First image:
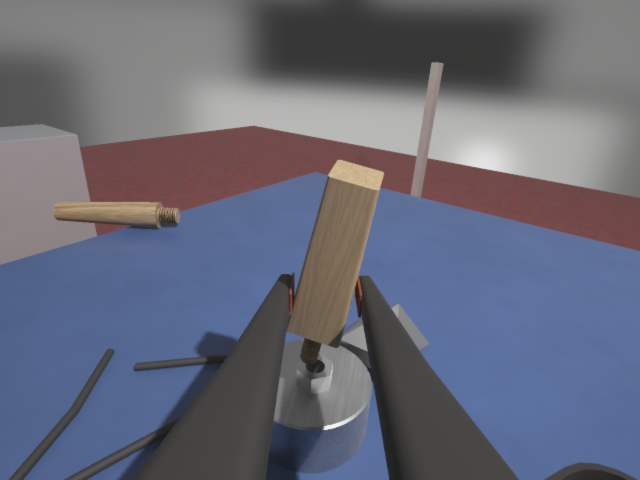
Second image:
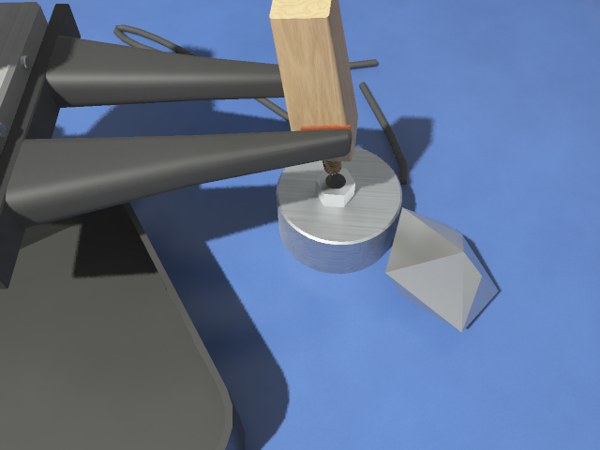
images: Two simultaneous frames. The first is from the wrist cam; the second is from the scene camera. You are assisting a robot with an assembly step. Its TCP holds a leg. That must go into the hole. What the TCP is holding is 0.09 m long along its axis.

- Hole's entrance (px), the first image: [315, 366]
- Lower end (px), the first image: [308, 357]
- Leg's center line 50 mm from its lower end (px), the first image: [331, 270]
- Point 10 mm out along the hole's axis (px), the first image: [316, 348]
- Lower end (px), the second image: [332, 167]
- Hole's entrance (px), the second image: [335, 180]
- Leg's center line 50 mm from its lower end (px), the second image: [319, 91]
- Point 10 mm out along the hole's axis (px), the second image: [336, 166]
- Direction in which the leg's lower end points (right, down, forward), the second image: [0.15, 0.42, 0.89]
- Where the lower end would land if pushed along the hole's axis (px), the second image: [332, 175]
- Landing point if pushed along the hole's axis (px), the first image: [308, 367]
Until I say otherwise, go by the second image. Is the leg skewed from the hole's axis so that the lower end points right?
Yes
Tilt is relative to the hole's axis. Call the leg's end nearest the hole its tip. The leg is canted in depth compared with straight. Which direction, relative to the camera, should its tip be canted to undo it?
Toward the camera
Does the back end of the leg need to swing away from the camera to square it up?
Yes
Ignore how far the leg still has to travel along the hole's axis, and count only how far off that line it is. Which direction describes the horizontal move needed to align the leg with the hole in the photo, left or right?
Right
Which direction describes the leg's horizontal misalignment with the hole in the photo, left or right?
Left
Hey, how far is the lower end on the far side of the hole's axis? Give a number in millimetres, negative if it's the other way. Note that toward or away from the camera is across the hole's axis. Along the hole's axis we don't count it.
3.1
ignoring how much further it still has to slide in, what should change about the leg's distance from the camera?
make it closer
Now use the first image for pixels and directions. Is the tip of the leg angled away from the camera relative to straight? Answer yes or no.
yes
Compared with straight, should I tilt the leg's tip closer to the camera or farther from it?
Closer to the camera.
